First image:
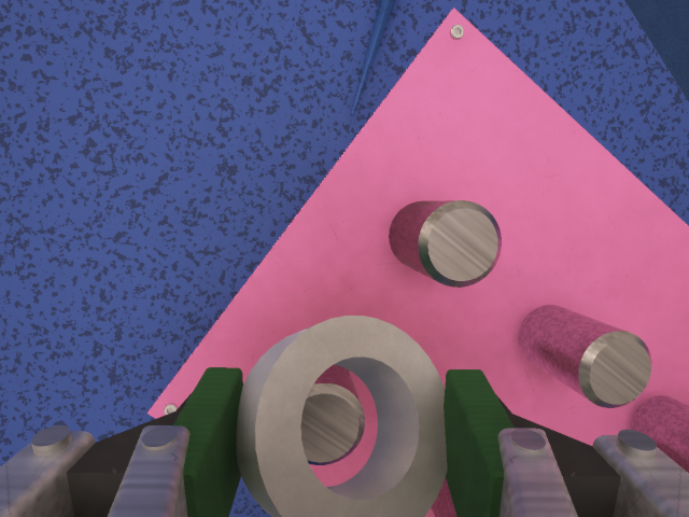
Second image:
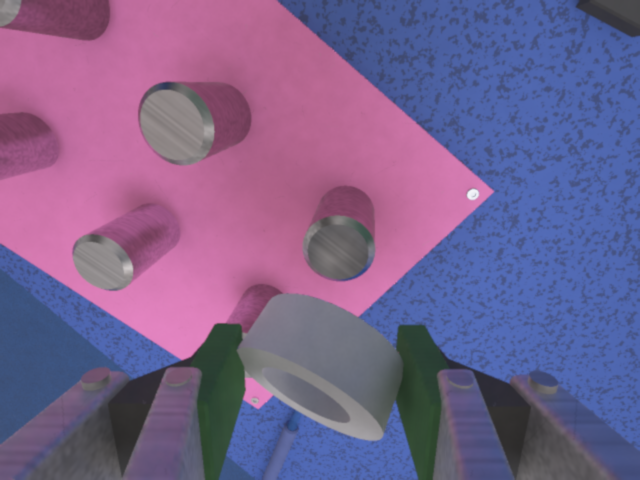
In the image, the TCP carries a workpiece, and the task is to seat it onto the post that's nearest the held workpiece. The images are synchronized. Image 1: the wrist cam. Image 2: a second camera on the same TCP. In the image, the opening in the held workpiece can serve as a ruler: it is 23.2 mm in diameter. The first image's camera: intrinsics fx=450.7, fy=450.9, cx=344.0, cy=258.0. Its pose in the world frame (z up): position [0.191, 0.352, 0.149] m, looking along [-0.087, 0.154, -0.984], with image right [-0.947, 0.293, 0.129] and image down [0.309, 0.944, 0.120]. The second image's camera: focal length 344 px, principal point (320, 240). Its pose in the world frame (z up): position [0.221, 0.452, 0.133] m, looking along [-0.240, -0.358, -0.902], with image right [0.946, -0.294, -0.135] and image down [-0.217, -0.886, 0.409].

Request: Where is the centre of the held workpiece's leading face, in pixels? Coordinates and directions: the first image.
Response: (328, 422)
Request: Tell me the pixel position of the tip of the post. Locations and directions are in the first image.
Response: (323, 428)
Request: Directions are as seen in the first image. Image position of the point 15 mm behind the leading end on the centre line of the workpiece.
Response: (363, 424)
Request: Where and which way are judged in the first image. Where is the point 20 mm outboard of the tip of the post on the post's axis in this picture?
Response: (330, 474)
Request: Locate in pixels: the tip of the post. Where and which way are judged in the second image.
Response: (337, 252)
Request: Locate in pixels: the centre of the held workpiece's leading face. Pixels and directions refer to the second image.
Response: (332, 340)
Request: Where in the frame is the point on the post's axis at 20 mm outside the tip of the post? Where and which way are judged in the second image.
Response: (330, 288)
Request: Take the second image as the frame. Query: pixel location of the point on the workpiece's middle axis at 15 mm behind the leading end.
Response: (304, 395)
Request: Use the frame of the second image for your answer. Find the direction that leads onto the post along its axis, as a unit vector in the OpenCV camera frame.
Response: [0.14, -0.41, 0.90]
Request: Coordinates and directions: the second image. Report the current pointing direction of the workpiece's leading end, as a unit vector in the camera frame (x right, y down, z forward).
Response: [0.45, -0.69, 0.57]
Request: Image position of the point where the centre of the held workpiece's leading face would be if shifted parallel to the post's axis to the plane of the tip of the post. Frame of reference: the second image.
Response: (339, 290)
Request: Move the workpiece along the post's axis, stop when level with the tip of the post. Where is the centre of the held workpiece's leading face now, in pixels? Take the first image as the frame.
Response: (319, 378)
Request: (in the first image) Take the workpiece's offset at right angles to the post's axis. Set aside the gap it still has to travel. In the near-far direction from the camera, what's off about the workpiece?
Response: It's too near the camera.
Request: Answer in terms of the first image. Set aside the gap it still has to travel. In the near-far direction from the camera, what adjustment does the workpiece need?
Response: Move it farther from the camera.
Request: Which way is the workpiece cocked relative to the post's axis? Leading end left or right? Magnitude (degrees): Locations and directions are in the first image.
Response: Left, 23.1 deg
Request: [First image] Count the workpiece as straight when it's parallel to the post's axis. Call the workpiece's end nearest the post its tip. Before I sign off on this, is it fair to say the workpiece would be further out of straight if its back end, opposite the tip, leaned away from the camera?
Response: No
